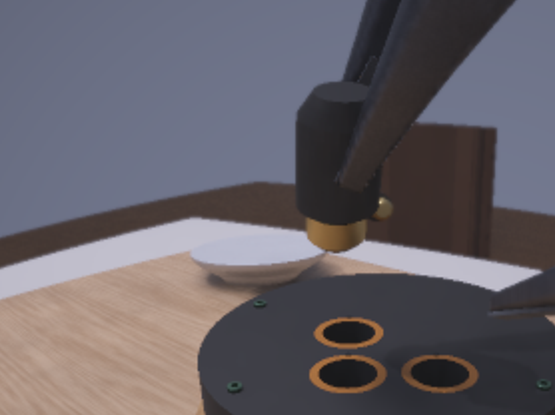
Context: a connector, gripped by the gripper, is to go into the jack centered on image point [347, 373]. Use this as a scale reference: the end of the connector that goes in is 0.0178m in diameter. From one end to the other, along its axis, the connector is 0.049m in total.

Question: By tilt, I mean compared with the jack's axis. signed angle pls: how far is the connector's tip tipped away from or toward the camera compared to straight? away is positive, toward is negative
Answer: +14.8°
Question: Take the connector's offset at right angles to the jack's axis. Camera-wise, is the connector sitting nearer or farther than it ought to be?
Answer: farther
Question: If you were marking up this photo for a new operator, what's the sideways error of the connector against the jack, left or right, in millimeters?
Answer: Left, 3.2 mm
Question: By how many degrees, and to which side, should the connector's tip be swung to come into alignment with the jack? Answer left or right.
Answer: 2.2 degrees, right
